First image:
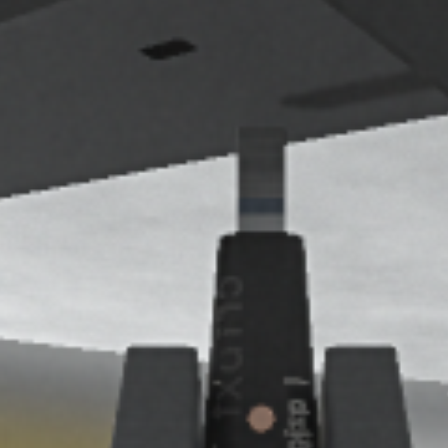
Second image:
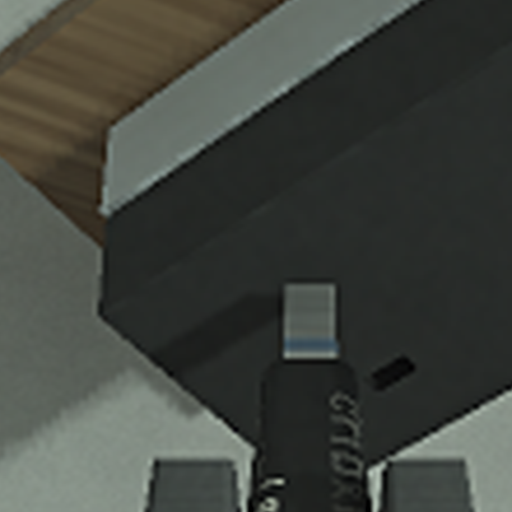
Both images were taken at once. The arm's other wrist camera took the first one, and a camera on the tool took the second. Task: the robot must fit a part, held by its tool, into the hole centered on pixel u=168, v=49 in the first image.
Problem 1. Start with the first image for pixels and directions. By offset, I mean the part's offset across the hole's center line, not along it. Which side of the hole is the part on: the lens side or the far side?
the far side

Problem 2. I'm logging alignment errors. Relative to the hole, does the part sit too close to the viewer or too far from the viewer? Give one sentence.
It sits too far from the viewer.

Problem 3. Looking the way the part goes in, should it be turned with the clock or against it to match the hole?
Against it

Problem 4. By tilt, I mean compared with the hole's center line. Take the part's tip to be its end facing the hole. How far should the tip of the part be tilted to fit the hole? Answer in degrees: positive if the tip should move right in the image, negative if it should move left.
+4°

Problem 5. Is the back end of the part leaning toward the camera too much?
Yes

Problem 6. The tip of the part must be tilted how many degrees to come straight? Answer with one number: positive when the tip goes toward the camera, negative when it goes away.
+3°

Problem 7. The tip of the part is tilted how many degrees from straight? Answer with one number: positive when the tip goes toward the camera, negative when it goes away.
-3°

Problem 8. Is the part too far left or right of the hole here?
right
